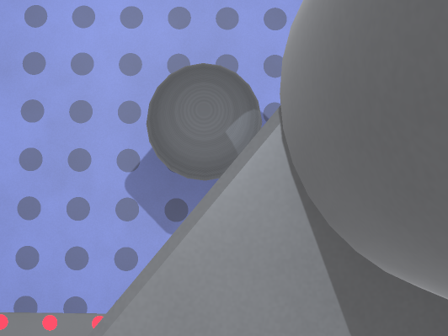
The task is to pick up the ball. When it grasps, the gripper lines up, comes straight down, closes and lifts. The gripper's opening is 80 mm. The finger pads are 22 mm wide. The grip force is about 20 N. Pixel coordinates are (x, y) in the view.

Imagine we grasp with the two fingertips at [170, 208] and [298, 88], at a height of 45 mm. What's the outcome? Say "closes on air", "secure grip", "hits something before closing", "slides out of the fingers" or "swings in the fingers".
slides out of the fingers
